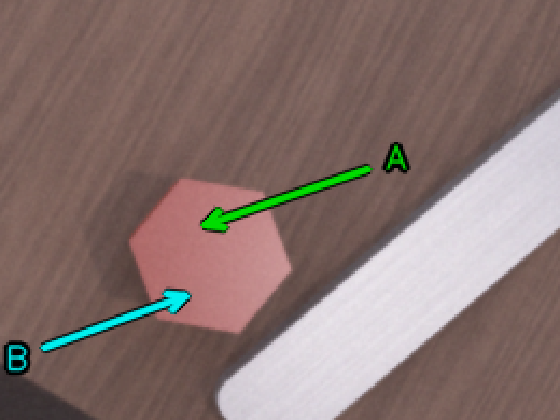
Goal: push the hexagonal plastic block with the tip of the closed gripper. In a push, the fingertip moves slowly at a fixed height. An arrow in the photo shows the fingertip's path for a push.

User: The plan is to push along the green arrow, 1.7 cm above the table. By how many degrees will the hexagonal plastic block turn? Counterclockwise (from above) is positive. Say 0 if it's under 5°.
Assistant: 41
